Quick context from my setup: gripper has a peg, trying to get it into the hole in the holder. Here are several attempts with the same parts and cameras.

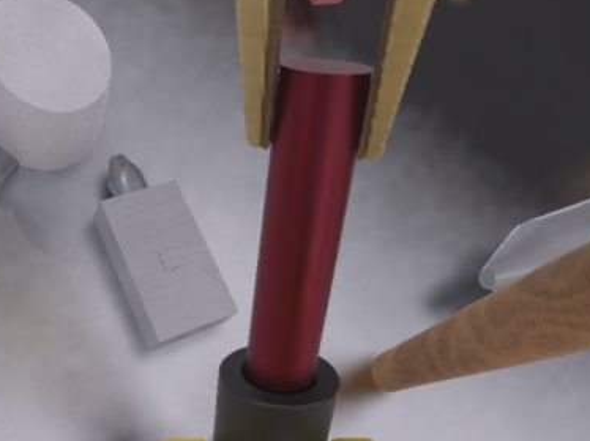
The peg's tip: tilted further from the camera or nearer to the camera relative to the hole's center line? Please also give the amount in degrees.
0.0°

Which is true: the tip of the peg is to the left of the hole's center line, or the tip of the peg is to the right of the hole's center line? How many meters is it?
0.0000 m

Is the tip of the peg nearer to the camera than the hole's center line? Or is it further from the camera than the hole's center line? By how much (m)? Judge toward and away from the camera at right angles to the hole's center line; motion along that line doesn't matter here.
0.0000 m
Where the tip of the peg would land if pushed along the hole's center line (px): [279, 372]
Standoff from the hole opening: 0.0001 m

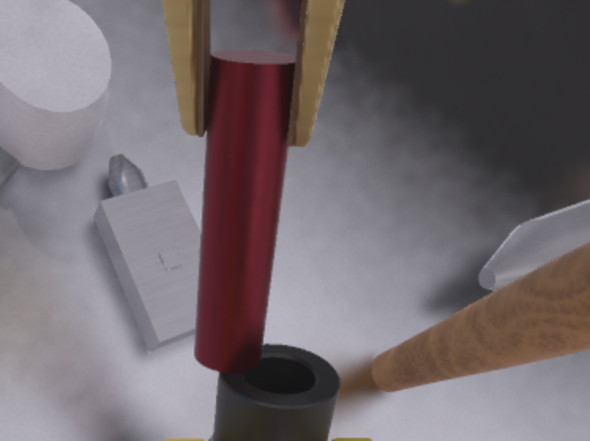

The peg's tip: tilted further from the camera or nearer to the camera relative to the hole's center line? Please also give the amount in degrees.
0.0°

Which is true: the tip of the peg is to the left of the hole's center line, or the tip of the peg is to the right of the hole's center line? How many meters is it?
Left, 0.0105 m

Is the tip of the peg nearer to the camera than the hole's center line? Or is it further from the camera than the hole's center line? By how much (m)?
Further, 0.0043 m
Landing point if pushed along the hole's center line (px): [227, 355]
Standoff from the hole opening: 0.0001 m

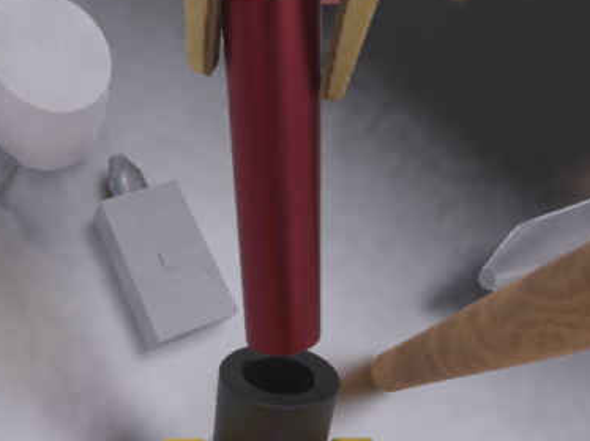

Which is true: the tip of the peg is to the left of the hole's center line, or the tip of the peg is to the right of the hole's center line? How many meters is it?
Left, 0.0004 m

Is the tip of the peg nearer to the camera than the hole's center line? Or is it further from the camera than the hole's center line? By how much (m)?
Nearer, 0.0035 m
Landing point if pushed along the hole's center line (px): [276, 381]
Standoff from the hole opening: 0.0097 m

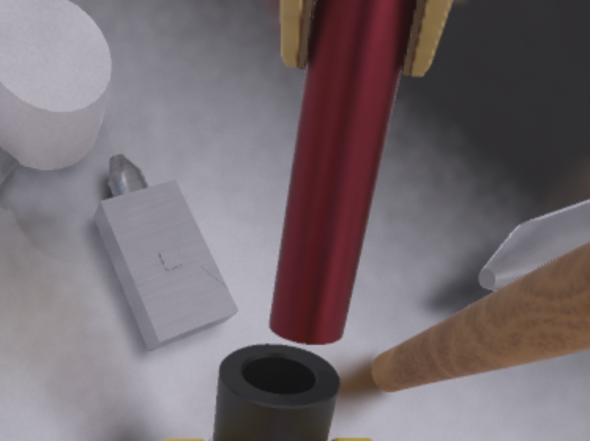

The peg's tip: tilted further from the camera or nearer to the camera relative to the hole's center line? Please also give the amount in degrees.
Nearer, 3.5°

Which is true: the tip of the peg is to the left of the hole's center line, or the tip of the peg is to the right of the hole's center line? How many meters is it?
Right, 0.0035 m

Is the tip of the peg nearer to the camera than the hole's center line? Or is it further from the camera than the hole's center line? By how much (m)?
Nearer, 0.0021 m
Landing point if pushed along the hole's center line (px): [296, 380]
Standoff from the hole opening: 0.0111 m

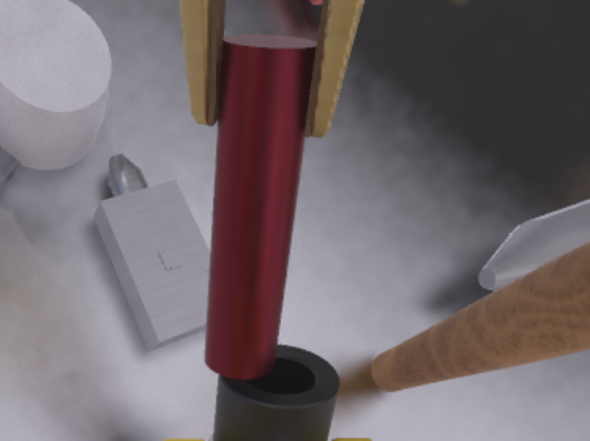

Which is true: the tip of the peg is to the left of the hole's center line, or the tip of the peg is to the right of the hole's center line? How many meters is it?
Left, 0.0079 m

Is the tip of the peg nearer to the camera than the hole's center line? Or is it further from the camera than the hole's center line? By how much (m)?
Nearer, 0.0020 m
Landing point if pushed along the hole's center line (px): [238, 373]
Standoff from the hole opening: 0.0029 m

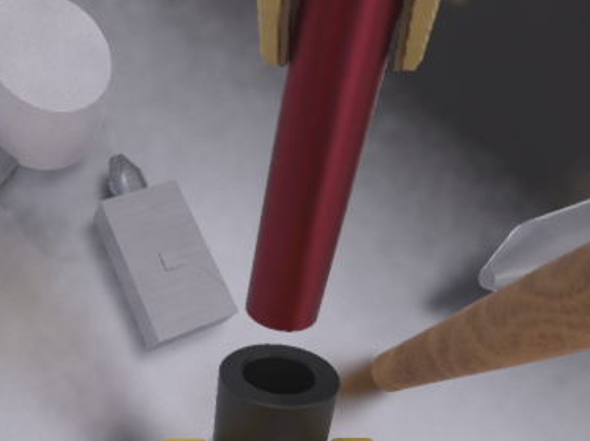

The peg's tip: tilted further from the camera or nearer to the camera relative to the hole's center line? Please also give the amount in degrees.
Further, 7.2°

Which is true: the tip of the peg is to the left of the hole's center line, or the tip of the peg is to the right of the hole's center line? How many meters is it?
Left, 0.0014 m

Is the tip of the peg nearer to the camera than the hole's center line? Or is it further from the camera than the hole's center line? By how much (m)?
Further, 0.0013 m
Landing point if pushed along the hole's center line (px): [272, 368]
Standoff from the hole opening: 0.0124 m

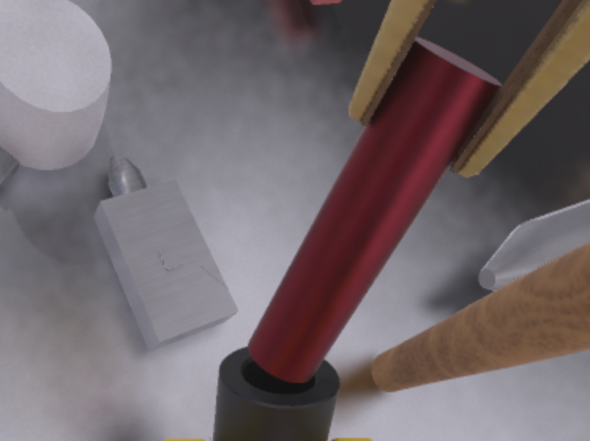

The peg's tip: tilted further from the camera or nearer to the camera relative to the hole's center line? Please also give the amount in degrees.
Further, 1.1°

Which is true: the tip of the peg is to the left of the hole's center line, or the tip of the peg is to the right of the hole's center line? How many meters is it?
Left, 0.0001 m

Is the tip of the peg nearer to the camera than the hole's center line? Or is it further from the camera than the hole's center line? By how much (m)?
Nearer, 0.0041 m
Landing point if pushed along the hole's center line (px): [277, 383]
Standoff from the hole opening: 0.0055 m

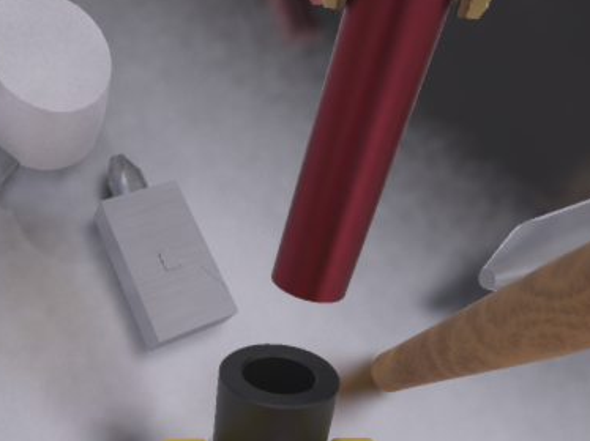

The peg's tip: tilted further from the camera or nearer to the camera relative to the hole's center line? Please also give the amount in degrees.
Further, 0.5°

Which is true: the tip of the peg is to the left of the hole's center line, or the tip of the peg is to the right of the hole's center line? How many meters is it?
Right, 0.0026 m

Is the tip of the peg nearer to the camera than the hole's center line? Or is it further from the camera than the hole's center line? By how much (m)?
Nearer, 0.0001 m
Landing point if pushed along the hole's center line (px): [292, 374]
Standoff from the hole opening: 0.0186 m
